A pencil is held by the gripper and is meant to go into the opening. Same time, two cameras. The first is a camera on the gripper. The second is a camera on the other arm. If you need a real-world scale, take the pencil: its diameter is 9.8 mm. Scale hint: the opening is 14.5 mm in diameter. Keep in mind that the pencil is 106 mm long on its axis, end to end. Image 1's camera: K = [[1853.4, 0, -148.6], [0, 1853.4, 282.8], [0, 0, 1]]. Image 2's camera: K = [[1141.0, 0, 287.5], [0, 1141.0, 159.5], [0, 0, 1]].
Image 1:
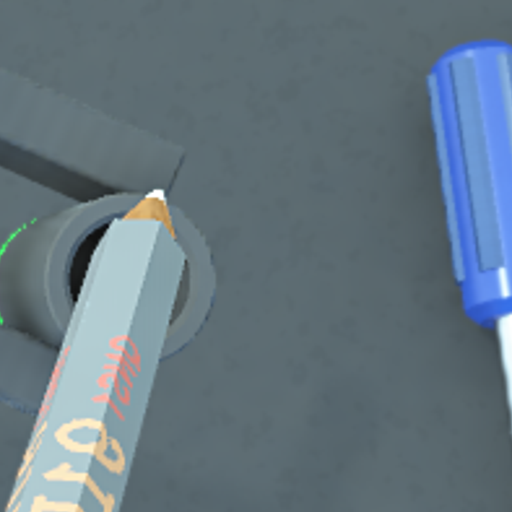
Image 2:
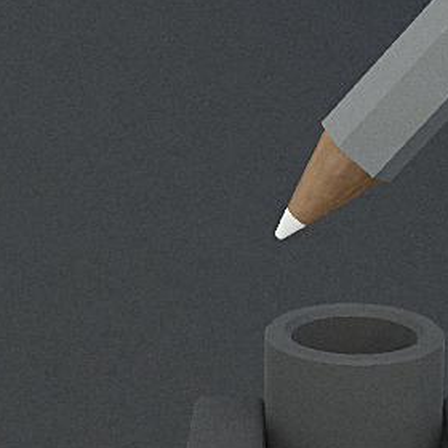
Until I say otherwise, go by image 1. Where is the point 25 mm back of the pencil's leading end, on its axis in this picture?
(119, 320)

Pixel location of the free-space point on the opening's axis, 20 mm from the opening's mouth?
(173, 275)

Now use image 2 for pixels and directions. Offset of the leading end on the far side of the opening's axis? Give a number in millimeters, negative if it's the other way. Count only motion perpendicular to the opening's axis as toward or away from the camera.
-3.7

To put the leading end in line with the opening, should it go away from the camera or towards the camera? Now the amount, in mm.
3.7 mm away

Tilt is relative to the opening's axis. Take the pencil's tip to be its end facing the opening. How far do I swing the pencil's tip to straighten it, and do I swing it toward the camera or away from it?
5°, toward the camera

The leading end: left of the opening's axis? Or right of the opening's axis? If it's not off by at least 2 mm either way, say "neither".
Left

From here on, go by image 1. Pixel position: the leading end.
(158, 193)

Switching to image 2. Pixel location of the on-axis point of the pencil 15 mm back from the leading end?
(370, 136)

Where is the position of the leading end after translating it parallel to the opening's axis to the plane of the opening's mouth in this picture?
(278, 340)

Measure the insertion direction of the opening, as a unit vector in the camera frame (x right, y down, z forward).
[0.00, 0.98, 0.18]

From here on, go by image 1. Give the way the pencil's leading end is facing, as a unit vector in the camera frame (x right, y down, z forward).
[0.28, -0.55, 0.79]

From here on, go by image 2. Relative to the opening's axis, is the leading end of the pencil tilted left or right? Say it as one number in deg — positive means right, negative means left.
-41

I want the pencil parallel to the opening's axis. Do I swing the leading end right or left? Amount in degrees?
41 degrees right

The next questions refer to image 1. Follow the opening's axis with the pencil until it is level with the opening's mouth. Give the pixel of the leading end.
(134, 200)

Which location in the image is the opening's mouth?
(131, 279)

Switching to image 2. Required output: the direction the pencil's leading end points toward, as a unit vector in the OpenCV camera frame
[-0.66, 0.72, 0.22]

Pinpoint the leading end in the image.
(278, 236)

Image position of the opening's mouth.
(354, 329)

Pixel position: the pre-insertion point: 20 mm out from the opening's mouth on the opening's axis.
(356, 157)

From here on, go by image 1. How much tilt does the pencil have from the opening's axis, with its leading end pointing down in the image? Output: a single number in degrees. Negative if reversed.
-34

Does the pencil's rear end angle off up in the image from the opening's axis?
No
